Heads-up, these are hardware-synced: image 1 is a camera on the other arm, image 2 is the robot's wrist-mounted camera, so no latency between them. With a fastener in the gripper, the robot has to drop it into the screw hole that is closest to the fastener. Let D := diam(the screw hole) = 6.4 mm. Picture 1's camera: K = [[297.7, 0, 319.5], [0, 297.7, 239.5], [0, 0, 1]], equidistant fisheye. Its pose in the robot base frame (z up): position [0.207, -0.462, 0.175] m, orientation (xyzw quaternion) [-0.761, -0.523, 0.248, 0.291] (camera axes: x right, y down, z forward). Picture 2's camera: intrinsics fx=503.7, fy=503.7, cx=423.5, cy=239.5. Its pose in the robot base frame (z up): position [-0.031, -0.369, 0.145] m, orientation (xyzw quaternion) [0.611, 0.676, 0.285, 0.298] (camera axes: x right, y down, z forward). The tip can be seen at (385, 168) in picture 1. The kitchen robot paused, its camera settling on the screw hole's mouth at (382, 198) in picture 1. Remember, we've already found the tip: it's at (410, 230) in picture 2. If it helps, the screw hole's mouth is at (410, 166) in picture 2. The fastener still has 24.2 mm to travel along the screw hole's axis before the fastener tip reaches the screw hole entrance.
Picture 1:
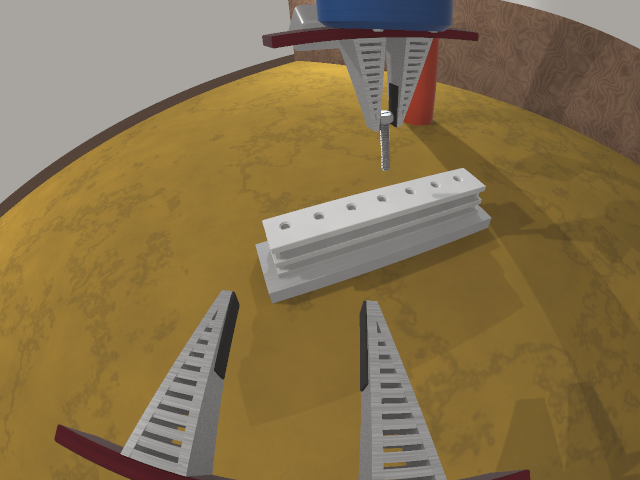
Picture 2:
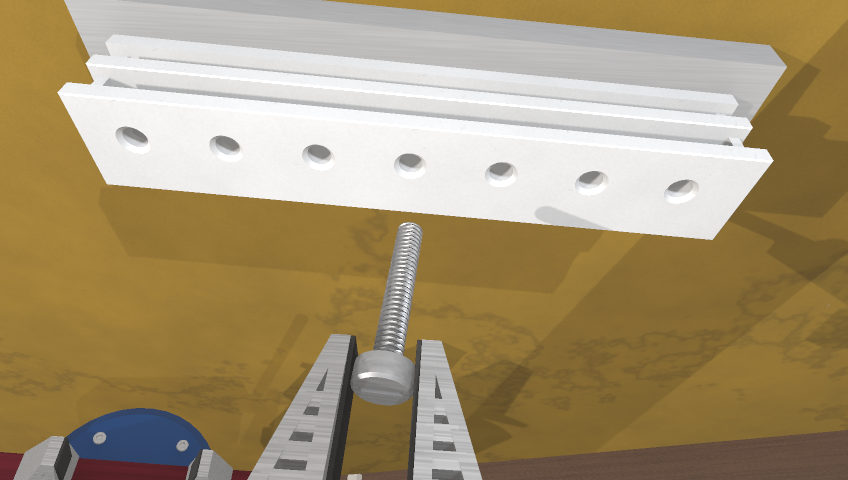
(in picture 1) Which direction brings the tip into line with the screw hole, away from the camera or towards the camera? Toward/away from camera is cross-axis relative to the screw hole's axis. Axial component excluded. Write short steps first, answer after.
Picture 1: tip at (385, 168), screw hole at (382, 198)
Picture 2: tip at (410, 230), screw hole at (410, 166)
Let g be the gap along the axis, d the offset away from picture 1's camera, and s the offset to the right in picture 1
s ≈ 0.8 mm
In picture 1 it looks 20.5 mm out along the axis: 0.8 g + 0.6 d = 20.5
In picture 2 it looks 14.7 mm out along the axis: 0.65 g - 0.66 d + 0.37 s = 14.7
Solving: g = 24.2 mm, d = 2.0 mm
Answer: towards

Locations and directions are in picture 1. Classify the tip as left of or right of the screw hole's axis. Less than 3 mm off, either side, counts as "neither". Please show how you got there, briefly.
Tip at (385, 168), screw hole at (382, 198)
Gap along the axis ≈ 24.2 mm
Pushed straight in, it lands at (383, 196)
Its miss has a component of 1.0 px right
Scale that way ≈ 1.36 px/mm
Offset = 1.0 / 1.36 = 0.7 mm
Answer: neither

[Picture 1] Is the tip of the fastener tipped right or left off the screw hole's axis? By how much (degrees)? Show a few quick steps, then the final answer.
Tip at (385, 168)
30 mm back along its center line: (384, 128)
If it were straight, that would be at (388, 129)
The difference has a component of 3.4 px left
At about 1.57 px/mm, that's 3.4 / 1.57 = 2.2 mm
Its back end leans asin(2.2 / 30) = 4° that way, so its tip points right
Answer: 4° right

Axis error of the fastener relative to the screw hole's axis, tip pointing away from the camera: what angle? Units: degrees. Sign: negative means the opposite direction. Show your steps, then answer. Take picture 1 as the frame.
If it were straight, the fastener would be seen about 59° from end-on
It's seen about 59° from end-on
Its back end leans 59 - 59 = 0°
Answer: 0

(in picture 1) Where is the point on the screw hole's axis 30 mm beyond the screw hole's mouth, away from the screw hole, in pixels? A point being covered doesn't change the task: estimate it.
(385, 163)

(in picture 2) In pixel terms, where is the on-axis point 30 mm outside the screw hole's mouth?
(400, 252)

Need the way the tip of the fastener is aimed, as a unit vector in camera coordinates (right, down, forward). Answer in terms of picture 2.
[0.11, -0.71, 0.69]

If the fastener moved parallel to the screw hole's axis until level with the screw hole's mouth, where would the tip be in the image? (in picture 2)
(417, 163)

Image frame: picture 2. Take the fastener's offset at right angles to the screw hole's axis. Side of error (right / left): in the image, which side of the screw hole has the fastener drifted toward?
Right
